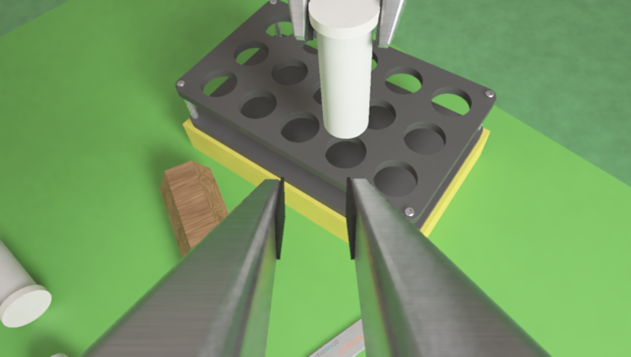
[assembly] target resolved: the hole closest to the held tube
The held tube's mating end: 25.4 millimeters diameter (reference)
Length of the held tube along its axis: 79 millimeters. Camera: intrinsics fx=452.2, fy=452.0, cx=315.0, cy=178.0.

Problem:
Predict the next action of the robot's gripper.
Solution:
It's lined up and straight, so slide it straight in.
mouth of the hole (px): (345, 151)
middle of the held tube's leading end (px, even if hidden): (345, 121)
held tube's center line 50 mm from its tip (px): (344, 55)
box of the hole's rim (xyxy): [324, 134, 366, 168]
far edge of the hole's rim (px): (345, 134)
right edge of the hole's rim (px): (366, 150)
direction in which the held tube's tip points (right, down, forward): [0.07, 0.53, 0.85]
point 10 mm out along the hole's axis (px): (345, 141)
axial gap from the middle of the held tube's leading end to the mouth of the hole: 29.4 mm
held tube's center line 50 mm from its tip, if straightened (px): (345, 55)
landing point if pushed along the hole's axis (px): (346, 151)
